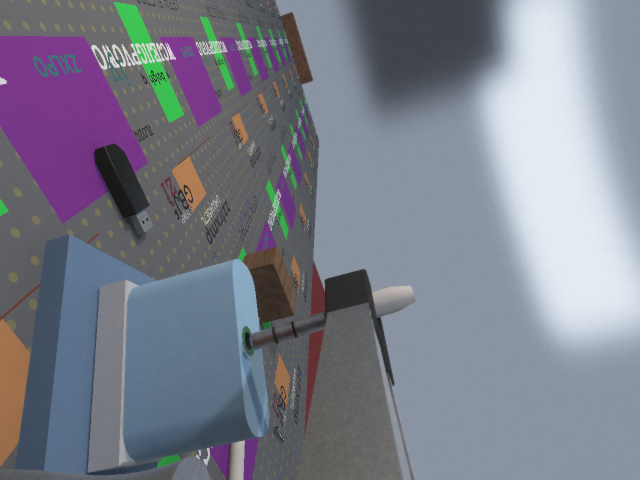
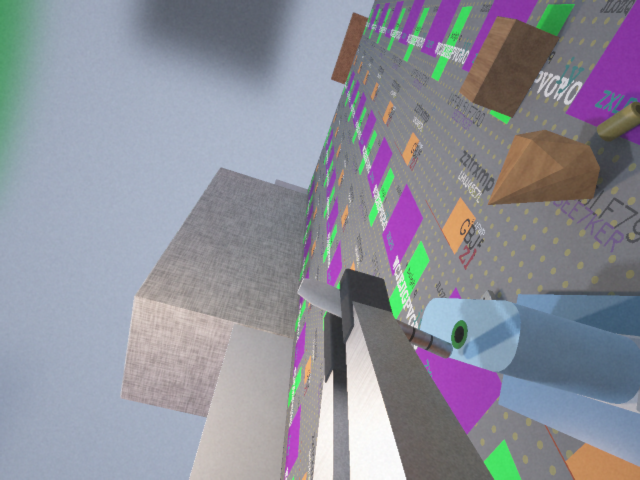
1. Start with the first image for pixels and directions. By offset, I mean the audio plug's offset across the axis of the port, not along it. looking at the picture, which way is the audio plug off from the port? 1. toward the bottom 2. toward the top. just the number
1
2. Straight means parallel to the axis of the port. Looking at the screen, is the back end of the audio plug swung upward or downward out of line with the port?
upward
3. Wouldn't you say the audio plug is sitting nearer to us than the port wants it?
Yes
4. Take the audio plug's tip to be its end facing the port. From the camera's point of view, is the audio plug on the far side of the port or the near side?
The near side
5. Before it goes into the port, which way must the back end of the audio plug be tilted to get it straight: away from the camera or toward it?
The back end must be tilted 10° toward the camera.
